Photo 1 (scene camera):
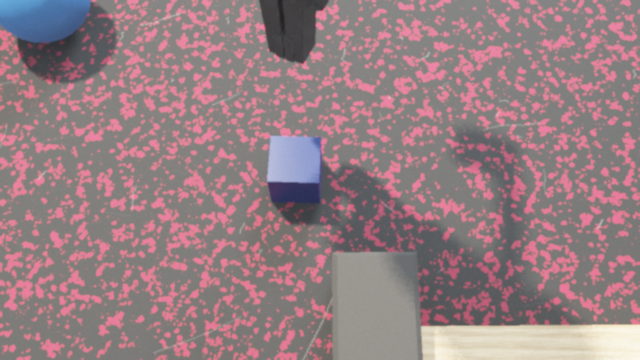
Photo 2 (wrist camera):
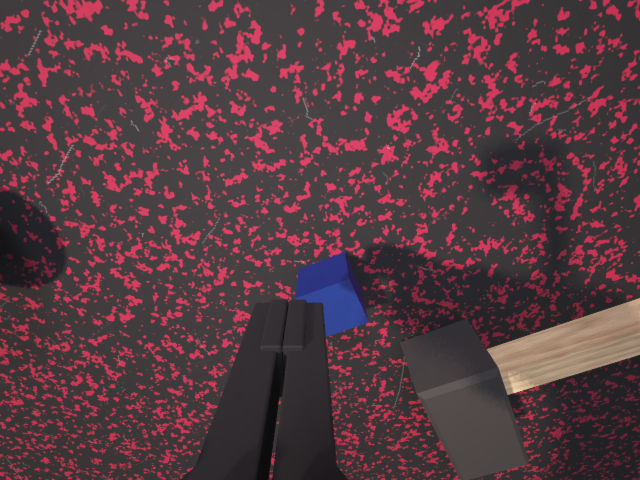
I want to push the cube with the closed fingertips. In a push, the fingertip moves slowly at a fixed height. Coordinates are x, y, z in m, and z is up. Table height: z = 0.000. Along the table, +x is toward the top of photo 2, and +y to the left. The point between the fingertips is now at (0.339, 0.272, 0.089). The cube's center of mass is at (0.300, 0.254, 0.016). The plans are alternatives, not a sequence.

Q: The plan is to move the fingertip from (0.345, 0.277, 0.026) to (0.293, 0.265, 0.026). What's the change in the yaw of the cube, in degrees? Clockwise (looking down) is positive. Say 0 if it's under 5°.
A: -35

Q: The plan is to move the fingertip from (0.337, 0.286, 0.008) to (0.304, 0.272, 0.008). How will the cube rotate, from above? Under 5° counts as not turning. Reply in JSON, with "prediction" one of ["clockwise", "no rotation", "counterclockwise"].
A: {"prediction": "counterclockwise"}

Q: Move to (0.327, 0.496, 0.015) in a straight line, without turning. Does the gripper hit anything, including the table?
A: Yes.
